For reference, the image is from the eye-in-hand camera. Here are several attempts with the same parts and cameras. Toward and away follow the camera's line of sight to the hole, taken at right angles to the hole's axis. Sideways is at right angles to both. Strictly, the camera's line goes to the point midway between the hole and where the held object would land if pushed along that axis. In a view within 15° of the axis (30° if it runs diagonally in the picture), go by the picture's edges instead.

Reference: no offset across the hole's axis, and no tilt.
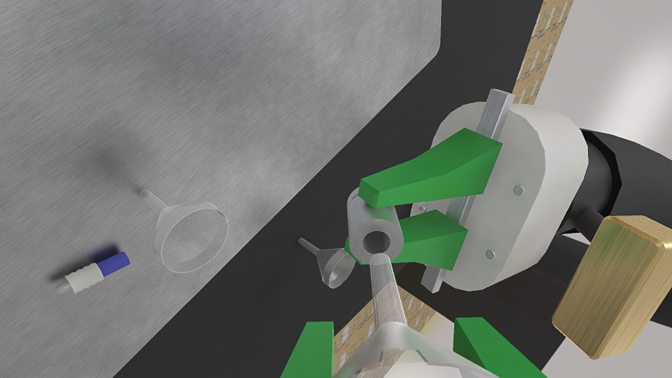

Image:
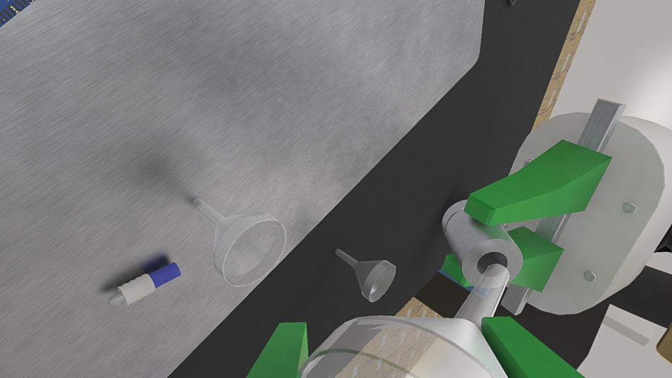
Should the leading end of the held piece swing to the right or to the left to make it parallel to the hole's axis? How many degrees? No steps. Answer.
27.9° left
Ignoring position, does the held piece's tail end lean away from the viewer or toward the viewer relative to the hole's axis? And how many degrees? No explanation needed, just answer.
20.7° toward
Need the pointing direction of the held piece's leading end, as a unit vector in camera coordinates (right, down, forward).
[0.59, -0.33, 0.74]

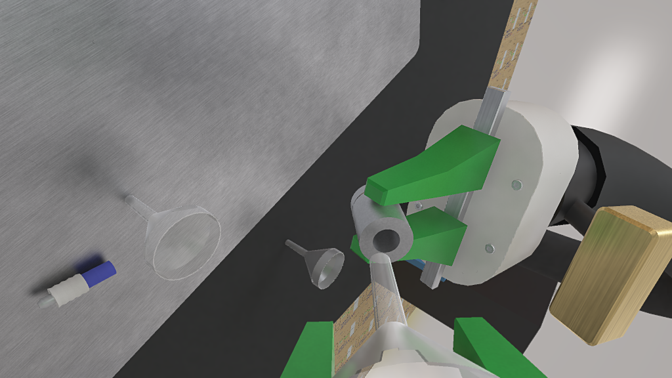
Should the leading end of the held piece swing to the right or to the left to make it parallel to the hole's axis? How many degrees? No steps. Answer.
3.8° left
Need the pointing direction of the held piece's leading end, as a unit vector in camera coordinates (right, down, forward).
[0.00, -0.43, 0.90]

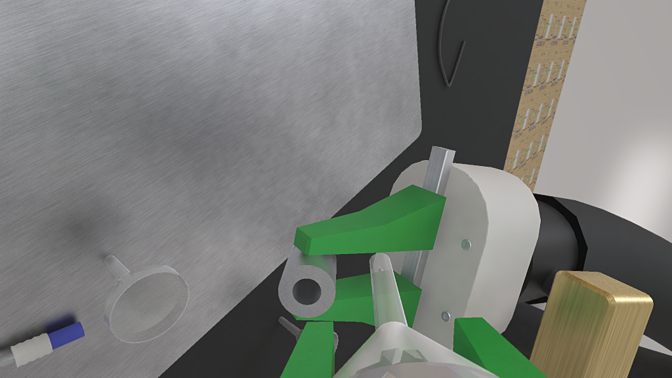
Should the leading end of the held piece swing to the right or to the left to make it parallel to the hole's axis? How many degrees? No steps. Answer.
0.6° right
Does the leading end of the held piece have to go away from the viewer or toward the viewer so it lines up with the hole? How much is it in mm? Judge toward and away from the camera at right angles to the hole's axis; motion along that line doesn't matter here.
11.2 mm away
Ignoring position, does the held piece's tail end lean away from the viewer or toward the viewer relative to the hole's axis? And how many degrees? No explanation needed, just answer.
13.1° away
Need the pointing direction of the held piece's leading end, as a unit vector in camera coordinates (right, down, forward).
[0.00, -0.43, 0.90]

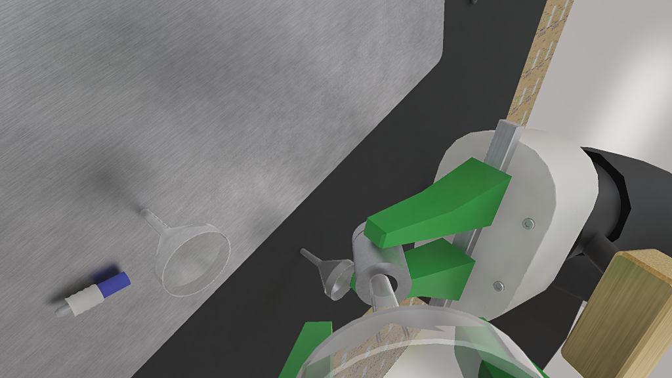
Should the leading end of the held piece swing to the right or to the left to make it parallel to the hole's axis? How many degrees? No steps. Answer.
2.3° right
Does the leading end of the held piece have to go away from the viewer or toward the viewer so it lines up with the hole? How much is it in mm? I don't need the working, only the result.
3.6 mm away
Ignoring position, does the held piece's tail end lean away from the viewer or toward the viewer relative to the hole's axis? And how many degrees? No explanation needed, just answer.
14.6° toward
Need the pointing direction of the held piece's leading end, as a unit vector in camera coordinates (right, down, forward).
[0.00, -0.19, 0.98]

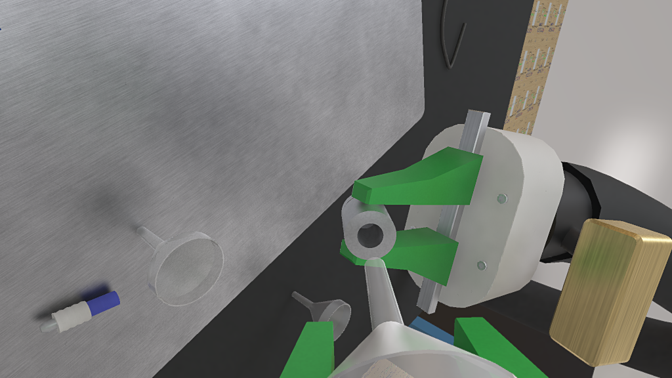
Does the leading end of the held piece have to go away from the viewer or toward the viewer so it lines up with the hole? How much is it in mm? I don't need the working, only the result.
3.7 mm toward
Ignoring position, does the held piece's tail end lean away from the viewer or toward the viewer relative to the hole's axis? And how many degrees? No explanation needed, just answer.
8.2° away
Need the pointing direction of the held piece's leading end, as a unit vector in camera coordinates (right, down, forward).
[-0.03, -0.38, 0.92]

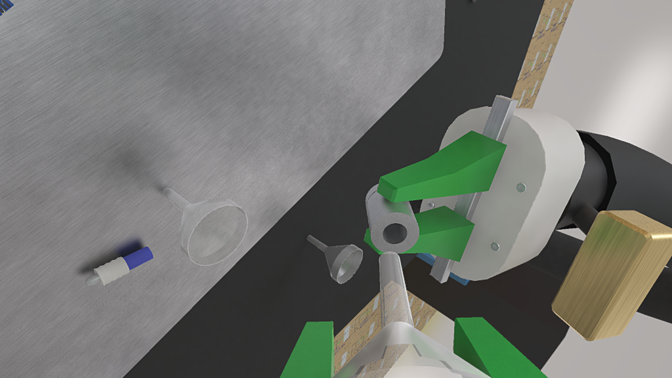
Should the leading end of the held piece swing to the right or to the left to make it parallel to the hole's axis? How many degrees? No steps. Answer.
3.3° left
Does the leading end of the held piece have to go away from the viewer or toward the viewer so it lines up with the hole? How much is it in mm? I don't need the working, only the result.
8.0 mm away
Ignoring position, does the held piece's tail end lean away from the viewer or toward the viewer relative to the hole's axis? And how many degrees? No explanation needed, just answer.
0.3° away
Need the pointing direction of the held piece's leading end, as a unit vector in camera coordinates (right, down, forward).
[0.05, -0.45, 0.89]

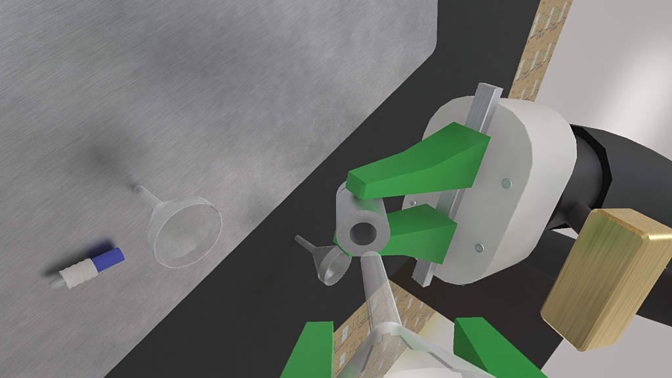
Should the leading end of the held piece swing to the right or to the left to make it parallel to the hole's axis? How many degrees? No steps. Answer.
2.8° right
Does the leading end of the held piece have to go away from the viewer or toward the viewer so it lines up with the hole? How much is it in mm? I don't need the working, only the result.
1.6 mm toward
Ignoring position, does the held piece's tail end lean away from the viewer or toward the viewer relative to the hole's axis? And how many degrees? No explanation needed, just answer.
1.9° away
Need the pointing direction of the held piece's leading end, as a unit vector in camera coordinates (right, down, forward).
[-0.05, -0.45, 0.89]
